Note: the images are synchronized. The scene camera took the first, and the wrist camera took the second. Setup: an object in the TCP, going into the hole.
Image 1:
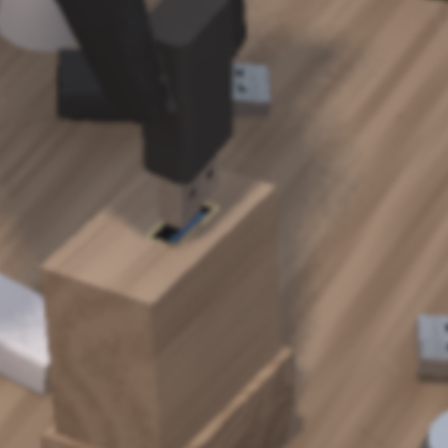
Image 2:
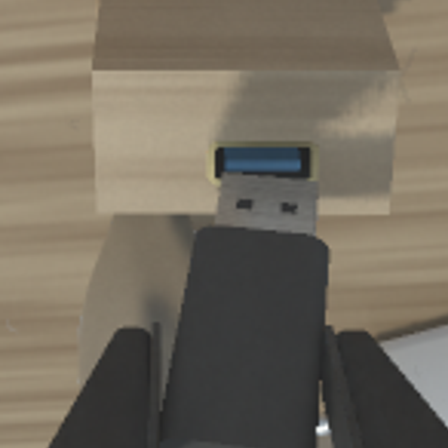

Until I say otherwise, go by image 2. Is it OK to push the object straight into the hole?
Not yet. Swing the object's tail end 9° right and 6° towards the camera, pivoting on its tip. Shift the object 0.5 mm left and 1.3 mm towards the camera. Then push it straight in.
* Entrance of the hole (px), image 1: (182, 222)
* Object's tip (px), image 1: (189, 203)
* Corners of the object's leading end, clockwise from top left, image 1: (197, 176), (221, 185), (182, 230), (158, 220)
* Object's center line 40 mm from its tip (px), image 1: (184, 22)
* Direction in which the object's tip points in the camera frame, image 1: [0.13, 0.68, 0.73]
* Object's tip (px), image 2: (270, 189)
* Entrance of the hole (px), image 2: (263, 163)
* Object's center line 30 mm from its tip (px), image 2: (246, 376)
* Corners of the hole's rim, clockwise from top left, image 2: (214, 147), (312, 147), (310, 179), (214, 179)
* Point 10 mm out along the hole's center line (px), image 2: (268, 209)
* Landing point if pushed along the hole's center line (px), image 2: (268, 171)
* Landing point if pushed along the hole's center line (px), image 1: (190, 222)
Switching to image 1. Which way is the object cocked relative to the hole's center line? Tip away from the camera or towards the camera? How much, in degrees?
Away, 11°
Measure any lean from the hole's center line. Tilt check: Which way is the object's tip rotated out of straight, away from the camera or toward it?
The tip is rotated 11° away from the camera.
